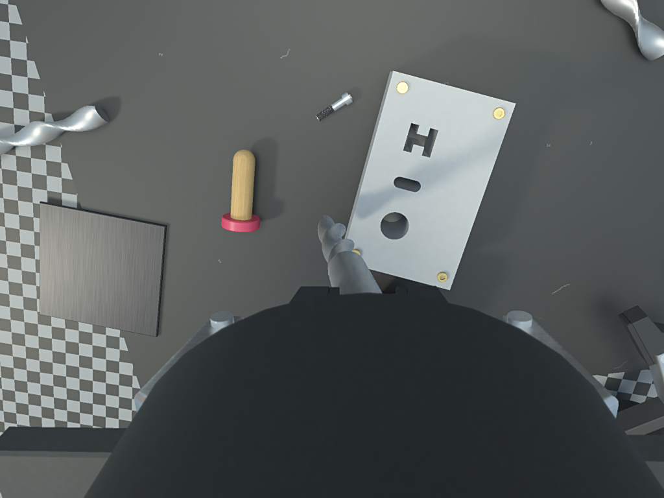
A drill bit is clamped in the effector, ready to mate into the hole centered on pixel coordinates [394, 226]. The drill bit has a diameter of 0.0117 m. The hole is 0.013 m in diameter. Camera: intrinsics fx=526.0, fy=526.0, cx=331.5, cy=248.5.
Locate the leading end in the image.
[329, 226]

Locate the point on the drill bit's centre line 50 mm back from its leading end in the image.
[340, 254]

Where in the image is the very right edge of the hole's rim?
[408, 226]

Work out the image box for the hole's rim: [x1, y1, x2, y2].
[380, 212, 408, 239]

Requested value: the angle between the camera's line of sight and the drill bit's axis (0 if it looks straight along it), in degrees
12°

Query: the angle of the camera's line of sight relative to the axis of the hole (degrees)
16°

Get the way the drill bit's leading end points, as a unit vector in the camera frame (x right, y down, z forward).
[-0.08, -0.23, 0.97]

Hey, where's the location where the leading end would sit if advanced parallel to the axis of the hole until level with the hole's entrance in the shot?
[331, 219]

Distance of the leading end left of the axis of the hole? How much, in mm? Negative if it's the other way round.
28.6

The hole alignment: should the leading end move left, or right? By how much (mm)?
Right, 28.6 mm

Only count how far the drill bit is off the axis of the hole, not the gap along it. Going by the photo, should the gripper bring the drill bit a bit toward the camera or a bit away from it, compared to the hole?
A bit away from the camera, 1.8 mm.

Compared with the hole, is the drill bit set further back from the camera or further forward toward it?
Further forward

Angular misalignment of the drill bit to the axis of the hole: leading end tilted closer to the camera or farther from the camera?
Farther
